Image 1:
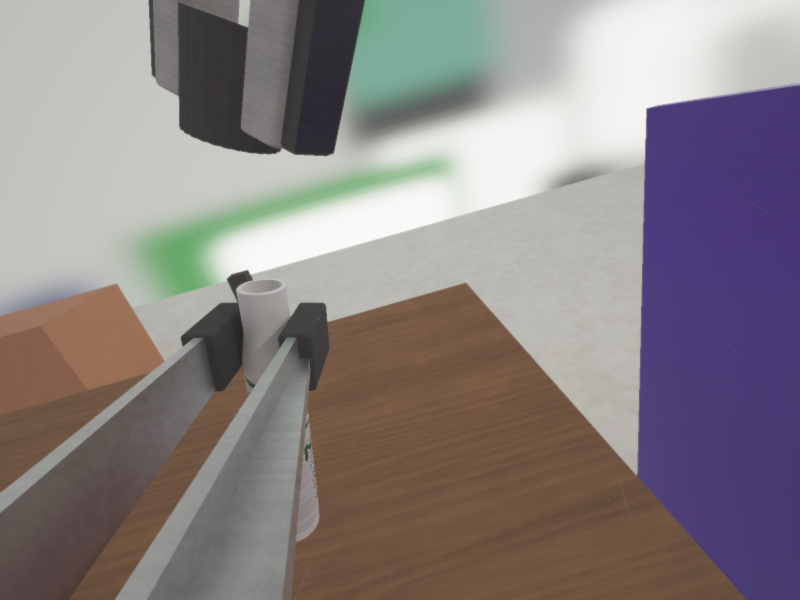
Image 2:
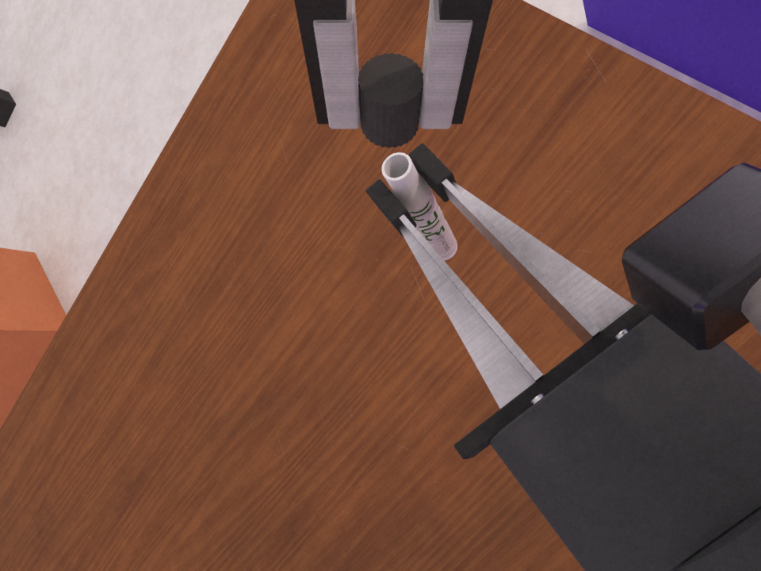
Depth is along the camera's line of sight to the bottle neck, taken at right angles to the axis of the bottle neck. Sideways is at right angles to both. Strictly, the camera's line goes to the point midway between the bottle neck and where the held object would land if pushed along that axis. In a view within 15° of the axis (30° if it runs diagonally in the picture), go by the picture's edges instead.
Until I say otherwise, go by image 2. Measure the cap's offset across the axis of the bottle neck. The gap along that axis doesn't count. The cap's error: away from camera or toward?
Toward the camera.
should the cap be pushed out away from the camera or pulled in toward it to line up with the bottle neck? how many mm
pushed out away from the camera, 11 mm
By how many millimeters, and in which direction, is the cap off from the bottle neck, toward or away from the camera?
11 mm toward the camera
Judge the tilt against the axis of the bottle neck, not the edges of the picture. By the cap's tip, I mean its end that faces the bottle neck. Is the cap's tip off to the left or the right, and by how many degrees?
The left, 18.4°
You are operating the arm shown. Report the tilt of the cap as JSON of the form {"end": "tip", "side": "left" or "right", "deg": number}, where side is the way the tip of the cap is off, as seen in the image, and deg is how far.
{"end": "tip", "side": "left", "deg": 18.4}
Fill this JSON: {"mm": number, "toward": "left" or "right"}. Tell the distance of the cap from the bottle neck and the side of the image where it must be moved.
{"mm": 5, "toward": "left"}
